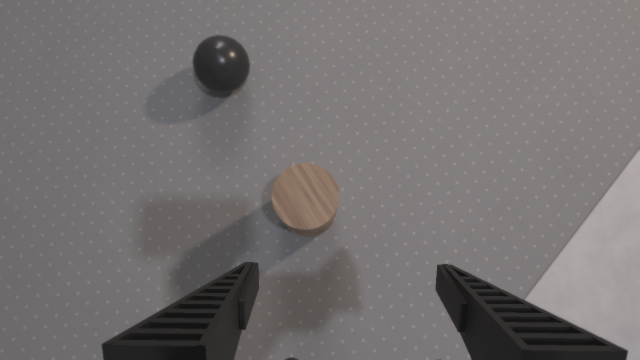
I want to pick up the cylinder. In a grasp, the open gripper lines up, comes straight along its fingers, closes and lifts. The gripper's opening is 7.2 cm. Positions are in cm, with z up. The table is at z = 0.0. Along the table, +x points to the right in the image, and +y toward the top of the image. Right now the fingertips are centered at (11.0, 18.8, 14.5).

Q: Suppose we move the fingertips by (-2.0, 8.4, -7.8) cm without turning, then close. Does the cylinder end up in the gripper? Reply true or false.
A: false

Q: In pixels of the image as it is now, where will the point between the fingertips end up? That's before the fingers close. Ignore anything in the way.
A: (306, 137)

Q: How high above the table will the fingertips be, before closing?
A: 6.7 cm

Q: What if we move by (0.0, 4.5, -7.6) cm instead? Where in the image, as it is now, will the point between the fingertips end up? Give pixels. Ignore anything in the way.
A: (339, 198)

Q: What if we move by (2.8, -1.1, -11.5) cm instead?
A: (379, 290)

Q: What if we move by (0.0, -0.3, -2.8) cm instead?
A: (344, 281)

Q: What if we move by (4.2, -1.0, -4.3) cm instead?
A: (426, 294)

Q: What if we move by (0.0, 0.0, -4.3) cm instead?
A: (342, 274)

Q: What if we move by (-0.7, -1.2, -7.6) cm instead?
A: (328, 295)

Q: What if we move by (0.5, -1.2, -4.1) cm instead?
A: (352, 299)
